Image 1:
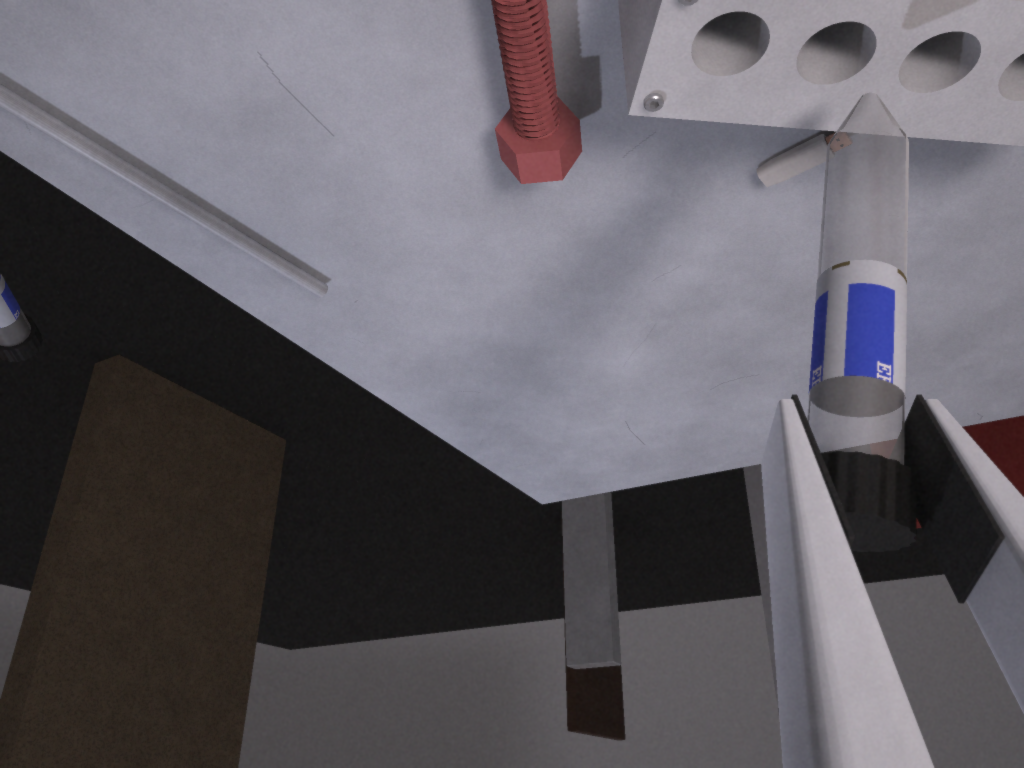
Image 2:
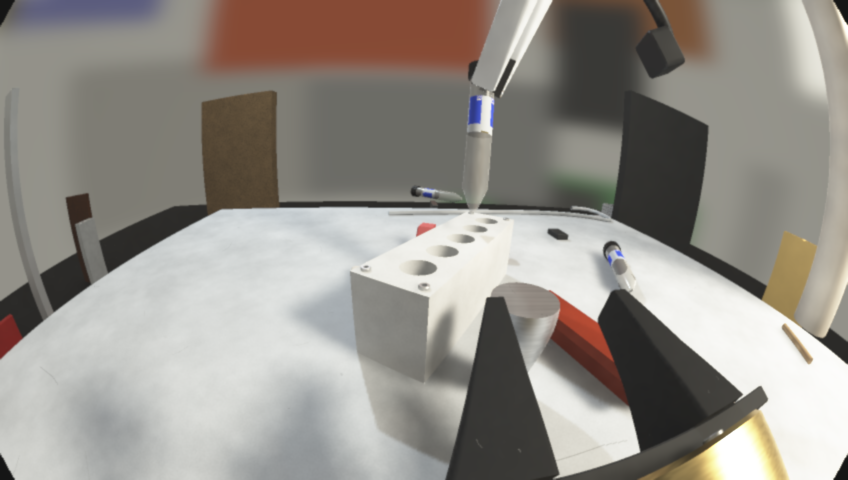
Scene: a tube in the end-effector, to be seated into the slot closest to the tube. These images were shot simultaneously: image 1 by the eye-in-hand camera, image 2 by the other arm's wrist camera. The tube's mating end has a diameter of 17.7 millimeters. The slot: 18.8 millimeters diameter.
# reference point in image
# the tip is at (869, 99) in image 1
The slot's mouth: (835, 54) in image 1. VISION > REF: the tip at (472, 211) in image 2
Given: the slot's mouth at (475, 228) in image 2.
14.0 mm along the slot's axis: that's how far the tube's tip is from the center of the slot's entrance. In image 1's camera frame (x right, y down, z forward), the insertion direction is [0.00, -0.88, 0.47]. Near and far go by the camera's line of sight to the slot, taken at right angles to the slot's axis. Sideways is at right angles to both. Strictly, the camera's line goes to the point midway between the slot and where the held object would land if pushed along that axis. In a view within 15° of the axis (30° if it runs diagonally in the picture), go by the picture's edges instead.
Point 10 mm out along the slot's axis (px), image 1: (843, 82)
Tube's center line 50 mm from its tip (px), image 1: (861, 268)
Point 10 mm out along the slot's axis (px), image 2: (476, 215)
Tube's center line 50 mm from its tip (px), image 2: (478, 140)
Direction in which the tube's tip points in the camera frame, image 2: [-0.09, 0.99, 0.11]
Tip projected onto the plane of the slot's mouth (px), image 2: (470, 230)
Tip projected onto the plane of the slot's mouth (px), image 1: (857, 59)
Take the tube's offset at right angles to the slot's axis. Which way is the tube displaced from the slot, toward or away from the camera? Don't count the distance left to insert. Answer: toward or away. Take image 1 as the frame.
away
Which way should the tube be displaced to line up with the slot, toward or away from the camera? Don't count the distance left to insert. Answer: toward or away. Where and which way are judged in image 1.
toward
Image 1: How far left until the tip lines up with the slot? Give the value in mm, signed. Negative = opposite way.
4.3
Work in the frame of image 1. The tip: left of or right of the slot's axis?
Right
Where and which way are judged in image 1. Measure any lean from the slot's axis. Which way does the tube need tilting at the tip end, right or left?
Left
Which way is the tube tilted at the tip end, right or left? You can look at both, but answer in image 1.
Right
